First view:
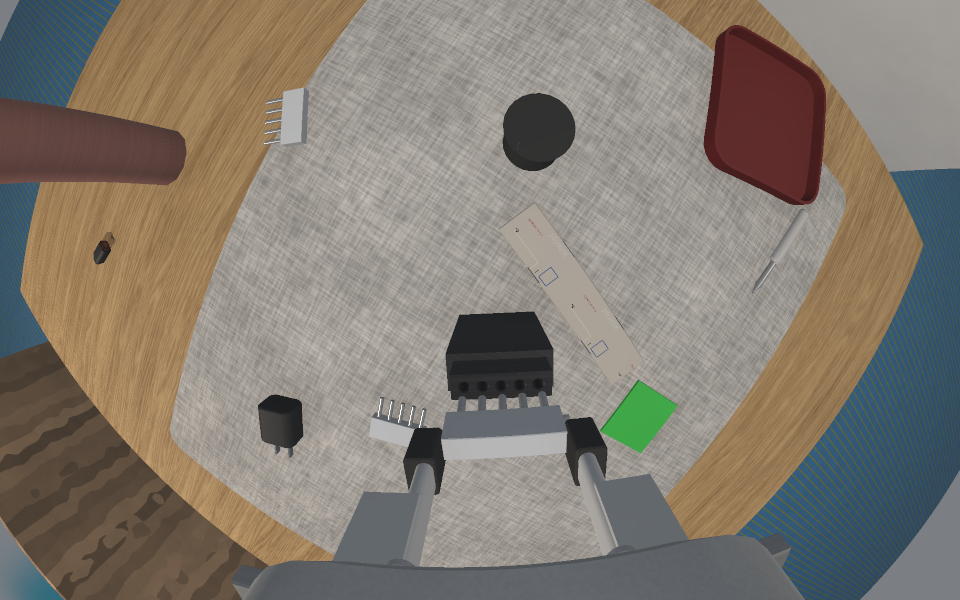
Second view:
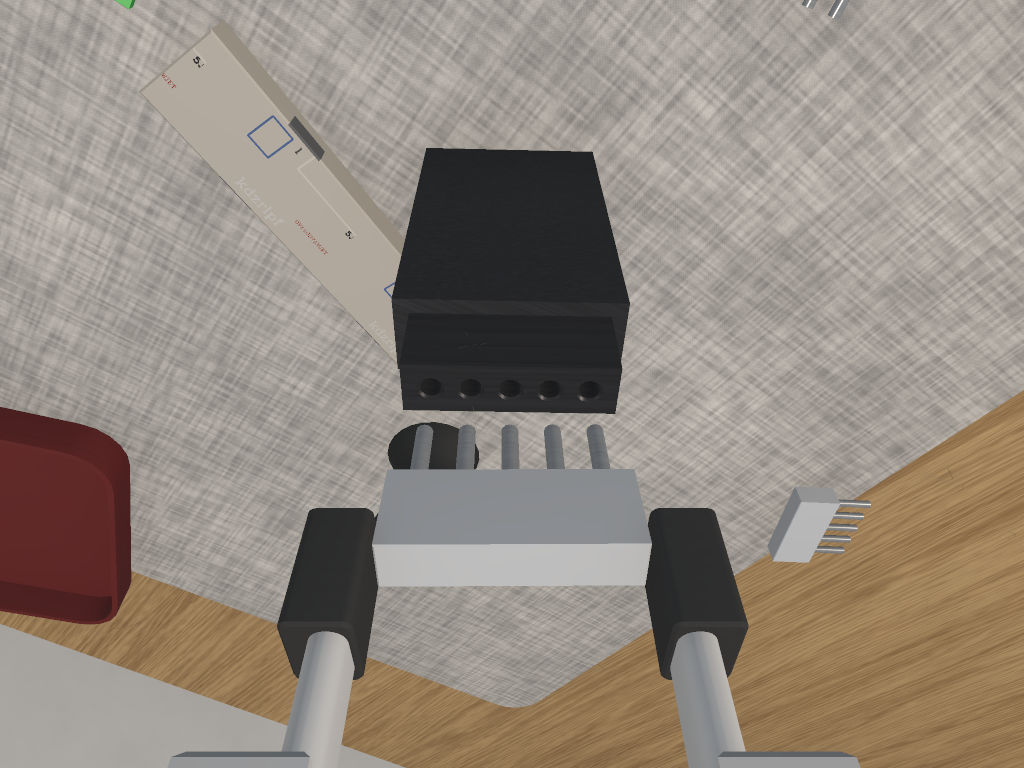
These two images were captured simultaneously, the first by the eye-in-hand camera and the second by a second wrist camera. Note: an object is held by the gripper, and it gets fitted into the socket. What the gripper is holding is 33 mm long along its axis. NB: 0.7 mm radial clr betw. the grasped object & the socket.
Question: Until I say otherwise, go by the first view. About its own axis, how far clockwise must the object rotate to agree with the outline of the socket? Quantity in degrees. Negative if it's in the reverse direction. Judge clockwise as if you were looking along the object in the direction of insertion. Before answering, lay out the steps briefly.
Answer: Across its leading end, its midline runs from (458, 399) to (545, 394)
Matched to the socket, that would run from (458, 398) to (545, 395)
So it's rolled about 1° anticlockwise
Final answer: 1

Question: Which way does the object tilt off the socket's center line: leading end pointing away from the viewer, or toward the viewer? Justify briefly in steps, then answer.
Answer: If it were straight, the object would be seen about 25° from end-on
It's seen about 30° from end-on
Its rear end leans 30 - 25 = 5° away from the viewer, so its leading end points toward the viewer
Final answer: toward

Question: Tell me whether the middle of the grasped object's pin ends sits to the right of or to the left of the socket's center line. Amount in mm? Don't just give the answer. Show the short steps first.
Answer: Leading end at (502, 397), socket at (501, 385)
Gap along the axis ≈ 12.1 mm
Pushed straight in, it lands at (501, 385)
Its miss has a component of 0.3 px to the right
Scale that way ≈ 2.33 px/mm
Offset = 0.3 / 2.33 = 0.1 mm
Final answer: 0.1 mm right

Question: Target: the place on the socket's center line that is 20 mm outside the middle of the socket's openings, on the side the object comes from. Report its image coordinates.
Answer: (502, 406)

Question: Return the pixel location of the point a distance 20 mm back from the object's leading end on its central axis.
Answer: (503, 425)

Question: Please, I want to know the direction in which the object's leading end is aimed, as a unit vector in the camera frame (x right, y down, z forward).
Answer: [0.02, -0.27, 0.96]

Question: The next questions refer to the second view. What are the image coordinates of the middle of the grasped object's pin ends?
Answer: (509, 431)

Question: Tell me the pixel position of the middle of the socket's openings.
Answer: (510, 389)

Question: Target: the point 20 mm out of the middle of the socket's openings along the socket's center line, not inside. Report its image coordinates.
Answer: (510, 460)

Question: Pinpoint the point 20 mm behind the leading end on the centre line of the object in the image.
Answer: (511, 504)

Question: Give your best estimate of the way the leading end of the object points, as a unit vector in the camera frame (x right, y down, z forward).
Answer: [-0.01, -0.55, 0.83]

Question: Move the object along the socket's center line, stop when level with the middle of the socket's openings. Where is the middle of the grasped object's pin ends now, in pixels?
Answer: (509, 390)

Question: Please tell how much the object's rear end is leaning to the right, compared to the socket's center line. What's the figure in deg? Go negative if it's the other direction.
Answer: 0
